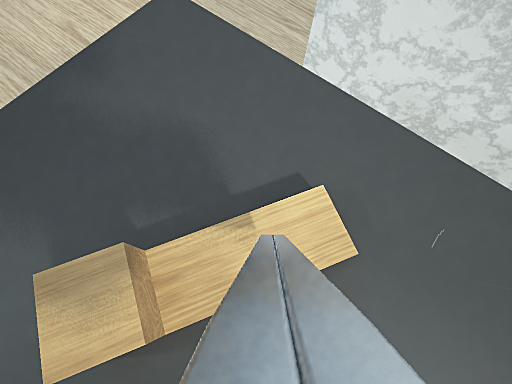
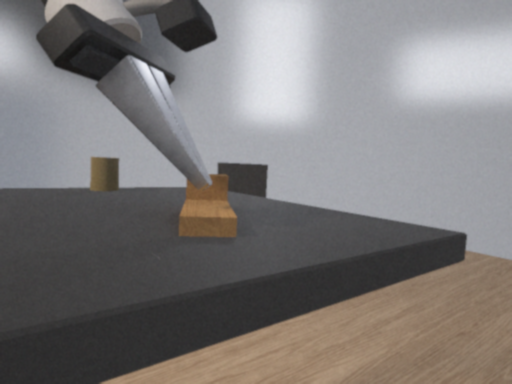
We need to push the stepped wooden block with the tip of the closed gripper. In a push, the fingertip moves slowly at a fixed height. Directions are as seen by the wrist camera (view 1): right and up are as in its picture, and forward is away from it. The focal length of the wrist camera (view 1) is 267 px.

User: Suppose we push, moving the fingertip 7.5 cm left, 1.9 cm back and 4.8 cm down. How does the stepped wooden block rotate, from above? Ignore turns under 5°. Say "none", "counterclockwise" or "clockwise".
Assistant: clockwise

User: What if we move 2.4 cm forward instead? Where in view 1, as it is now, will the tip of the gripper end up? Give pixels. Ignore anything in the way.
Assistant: [269, 235]

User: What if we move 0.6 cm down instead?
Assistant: [272, 255]

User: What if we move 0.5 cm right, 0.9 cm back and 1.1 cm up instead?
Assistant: [283, 223]
